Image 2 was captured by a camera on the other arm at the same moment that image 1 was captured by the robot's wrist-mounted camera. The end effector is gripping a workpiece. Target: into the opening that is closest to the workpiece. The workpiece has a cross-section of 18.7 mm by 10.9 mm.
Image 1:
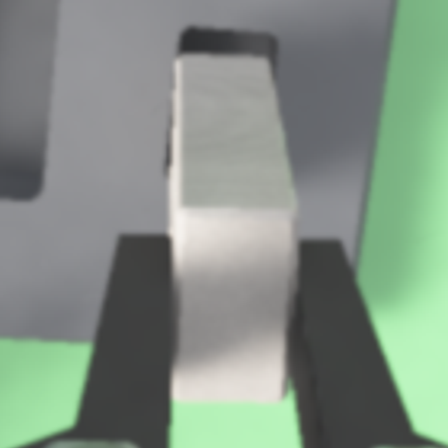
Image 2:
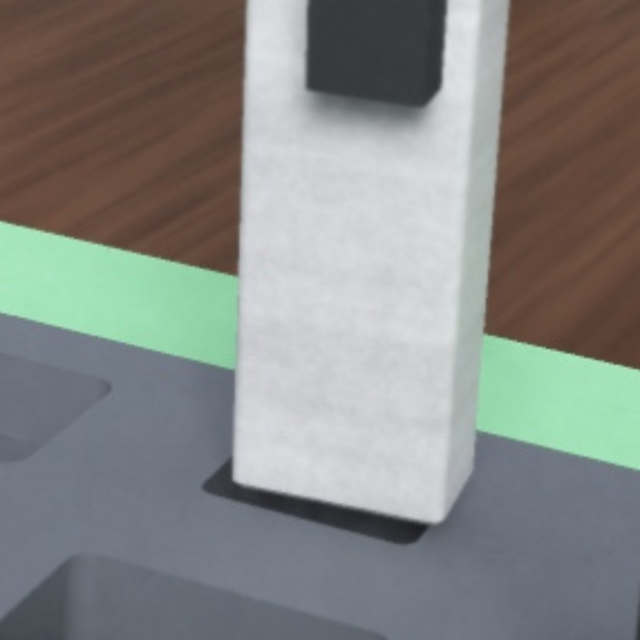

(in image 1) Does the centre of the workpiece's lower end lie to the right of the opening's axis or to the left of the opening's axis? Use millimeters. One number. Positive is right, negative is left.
-0.7

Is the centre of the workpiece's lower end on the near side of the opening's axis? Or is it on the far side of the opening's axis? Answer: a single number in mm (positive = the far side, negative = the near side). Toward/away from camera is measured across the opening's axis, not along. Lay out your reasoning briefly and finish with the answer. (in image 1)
Image 1: tip at (219, 129), opening at (221, 108)
Image 2: tip at (353, 480), opening at (328, 490)
Let g be the gap along the axis, d the offset away from image 1's camera, and s the offset to the right in image 1
s ≈ -0.7 mm
In image 1 it looks 2.5 mm out along the axis: 0.34 g + 0.94 d + 0.01 s = 2.5
In image 2 it looks 1.1 mm out along the axis: 0.89 g - 0.01 d + 0.46 s = 1.1
Solving: g = 1.6 mm, d = 2.1 mm
Answer: 2.1

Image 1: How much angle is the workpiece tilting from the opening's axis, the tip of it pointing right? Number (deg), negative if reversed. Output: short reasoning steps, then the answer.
Tip at (219, 129)
30 mm back along its center line: (227, 225)
If it were straight, that would be at (240, 233)
The difference has a component of 11.8 px left
At about 9.95 px/mm, that's 11.8 / 9.95 = 1.2 mm
Its tail end leans asin(1.2 / 30) = 2° that way, so its tip points right
Answer: 2

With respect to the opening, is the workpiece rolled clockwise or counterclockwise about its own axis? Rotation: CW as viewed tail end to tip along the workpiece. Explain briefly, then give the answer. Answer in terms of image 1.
Across its tip, its midline runs from (179, 128) to (259, 131)
Matched to the opening, that would run from (179, 126) to (259, 133)
So it's rolled about 4° counterclockwise
Answer: Counterclockwise

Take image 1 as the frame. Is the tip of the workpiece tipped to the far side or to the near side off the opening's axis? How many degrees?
2 degrees to the far side

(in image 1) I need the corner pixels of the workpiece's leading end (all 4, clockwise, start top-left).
(182, 58), (263, 61), (255, 199), (176, 196)

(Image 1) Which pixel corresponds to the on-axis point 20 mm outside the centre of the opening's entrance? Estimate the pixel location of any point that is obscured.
(234, 170)

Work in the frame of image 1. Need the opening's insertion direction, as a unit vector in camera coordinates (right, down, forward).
[-0.11, -0.29, 0.95]

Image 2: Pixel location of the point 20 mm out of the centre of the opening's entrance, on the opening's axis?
(348, 276)

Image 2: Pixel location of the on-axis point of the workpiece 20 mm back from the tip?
(364, 266)

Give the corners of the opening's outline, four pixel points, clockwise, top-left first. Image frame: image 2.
(195, 490), (251, 437), (458, 490), (411, 548)

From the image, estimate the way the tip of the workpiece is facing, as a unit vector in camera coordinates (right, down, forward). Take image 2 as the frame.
[-0.04, 0.92, 0.40]

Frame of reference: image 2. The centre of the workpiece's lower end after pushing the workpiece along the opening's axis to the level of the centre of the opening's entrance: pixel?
(351, 496)

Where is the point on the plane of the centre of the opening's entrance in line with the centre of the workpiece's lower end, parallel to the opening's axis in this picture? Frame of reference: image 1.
(218, 125)
